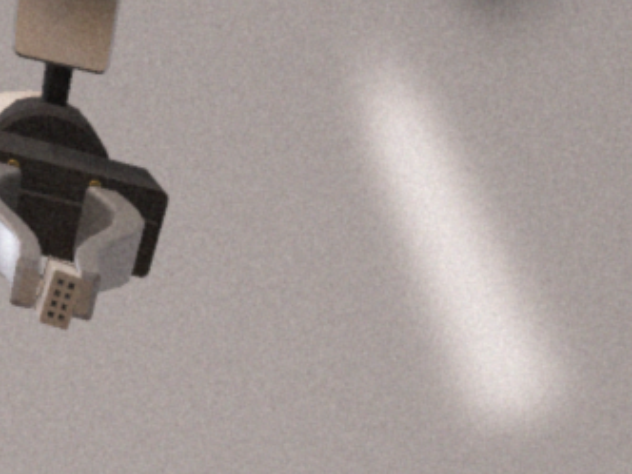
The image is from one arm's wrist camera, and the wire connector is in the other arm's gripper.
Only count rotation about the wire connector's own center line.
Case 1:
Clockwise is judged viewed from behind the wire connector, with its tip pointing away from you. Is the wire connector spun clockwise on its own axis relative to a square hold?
No
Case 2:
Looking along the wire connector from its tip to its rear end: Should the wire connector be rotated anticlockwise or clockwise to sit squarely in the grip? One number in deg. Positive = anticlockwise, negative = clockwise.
7
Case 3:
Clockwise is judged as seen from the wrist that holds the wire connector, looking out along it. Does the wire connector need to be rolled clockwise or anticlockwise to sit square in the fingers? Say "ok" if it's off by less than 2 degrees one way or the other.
Clockwise
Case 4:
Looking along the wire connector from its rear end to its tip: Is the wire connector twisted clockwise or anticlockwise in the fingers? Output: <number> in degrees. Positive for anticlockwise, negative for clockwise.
7
